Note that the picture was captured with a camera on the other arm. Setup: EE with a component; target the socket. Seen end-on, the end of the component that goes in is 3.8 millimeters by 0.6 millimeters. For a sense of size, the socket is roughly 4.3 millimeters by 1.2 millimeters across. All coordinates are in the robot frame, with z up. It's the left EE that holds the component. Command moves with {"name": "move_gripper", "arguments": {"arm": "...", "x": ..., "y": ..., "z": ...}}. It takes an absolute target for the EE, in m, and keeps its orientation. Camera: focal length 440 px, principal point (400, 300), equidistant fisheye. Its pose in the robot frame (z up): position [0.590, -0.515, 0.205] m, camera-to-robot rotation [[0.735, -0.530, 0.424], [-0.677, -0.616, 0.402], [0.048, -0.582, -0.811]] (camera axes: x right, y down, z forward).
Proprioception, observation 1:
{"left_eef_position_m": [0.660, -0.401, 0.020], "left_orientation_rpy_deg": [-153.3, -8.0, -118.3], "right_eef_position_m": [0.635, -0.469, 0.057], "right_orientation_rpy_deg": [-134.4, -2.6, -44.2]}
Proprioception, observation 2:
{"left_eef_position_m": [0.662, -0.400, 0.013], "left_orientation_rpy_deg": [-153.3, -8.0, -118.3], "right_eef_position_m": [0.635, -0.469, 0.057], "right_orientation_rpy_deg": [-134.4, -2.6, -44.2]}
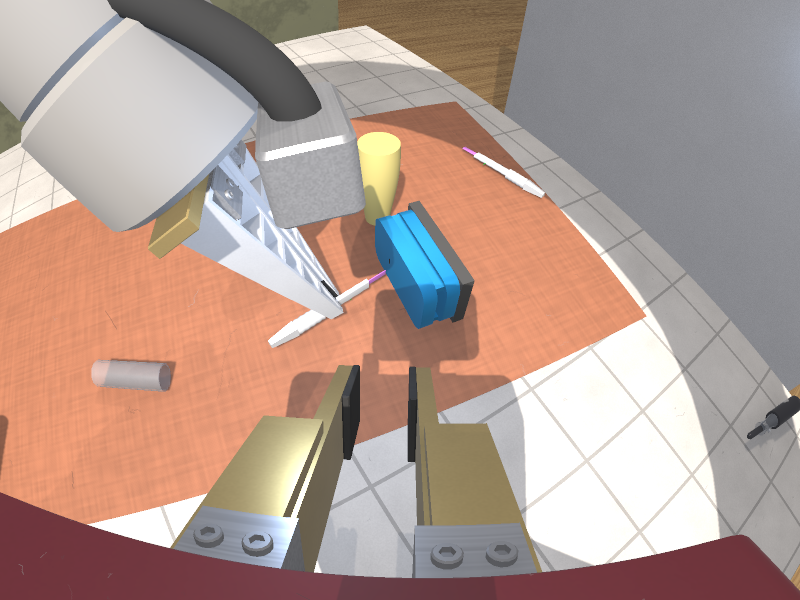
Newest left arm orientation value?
[-153.3, -8.0, -118.3]

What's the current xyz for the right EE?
[0.635, -0.469, 0.057]
